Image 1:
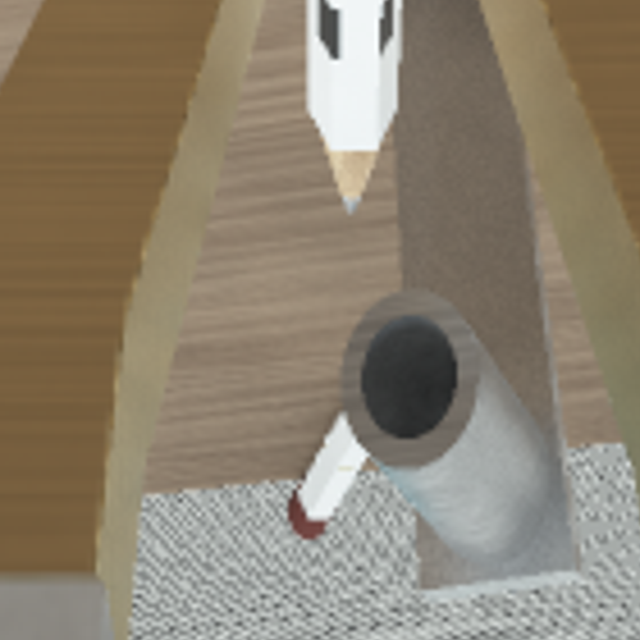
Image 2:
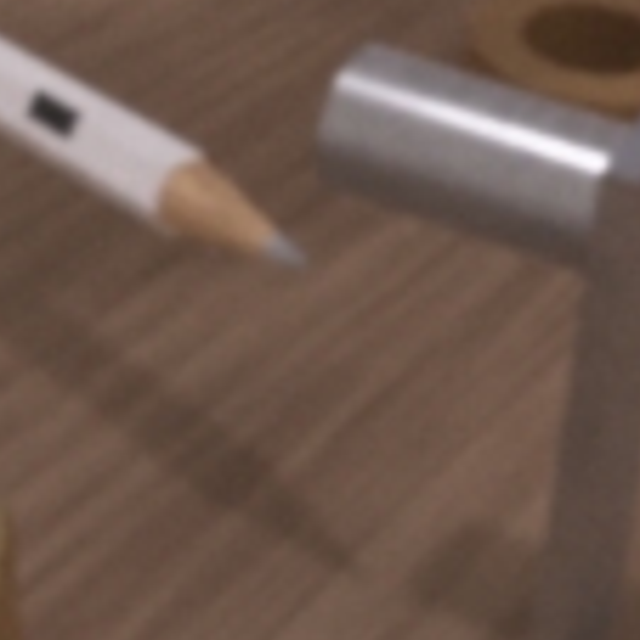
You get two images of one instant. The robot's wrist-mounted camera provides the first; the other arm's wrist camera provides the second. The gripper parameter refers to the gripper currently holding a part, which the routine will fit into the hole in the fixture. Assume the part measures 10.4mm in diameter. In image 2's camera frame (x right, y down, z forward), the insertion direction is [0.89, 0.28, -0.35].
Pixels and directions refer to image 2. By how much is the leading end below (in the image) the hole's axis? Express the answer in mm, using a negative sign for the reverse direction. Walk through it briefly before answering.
Leading end at [302, 263], hole at [352, 116]
Gap along the axis ≈ 1.8 mm
Pushed straight in, it lands at [316, 268]
Its miss has a component of 155.4 px down in the image
Scale that way ≈ 9.0 px/mm
Offset = 155.4 / 9.0 = 17.3 mm
Answer: 17.3

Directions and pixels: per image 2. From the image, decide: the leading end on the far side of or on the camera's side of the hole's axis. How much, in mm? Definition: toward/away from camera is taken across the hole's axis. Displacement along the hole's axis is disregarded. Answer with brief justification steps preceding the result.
Image 2: leading end at [302, 263], hole at [352, 116]
Image 1: leading end at [351, 208], hole at [408, 375]
Let g be the gap along the axis, d the offset away from image 2's camera, and s the offset downward in image 2
s ≈ 17.3 mm
In image 2 it looks 0.0 mm out along the axis: 0.94 g - 0.35 d + 0.01 s = 0.0
In image 1 it looks 6.4 mm across the axis (right is positive): 1.0 d + 0.07 s = 6.4
Solving: g = 1.7 mm, d = 5.2 mm
Answer: Far side, 5.2 mm

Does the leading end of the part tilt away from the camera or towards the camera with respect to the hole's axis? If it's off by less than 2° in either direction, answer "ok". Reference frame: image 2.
Towards

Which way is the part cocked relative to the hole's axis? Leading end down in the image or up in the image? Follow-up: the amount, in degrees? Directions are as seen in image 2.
Down, 8°
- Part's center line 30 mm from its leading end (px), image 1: [353, 59]
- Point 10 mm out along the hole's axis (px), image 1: [381, 339]
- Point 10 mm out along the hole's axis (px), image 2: [272, 90]
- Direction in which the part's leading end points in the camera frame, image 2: [0.70, 0.33, -0.64]
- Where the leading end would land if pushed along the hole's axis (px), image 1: [355, 215]

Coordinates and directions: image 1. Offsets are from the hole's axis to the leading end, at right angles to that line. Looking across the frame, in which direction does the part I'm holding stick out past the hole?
To the left.

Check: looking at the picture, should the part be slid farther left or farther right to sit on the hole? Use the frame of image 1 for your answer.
Farther right
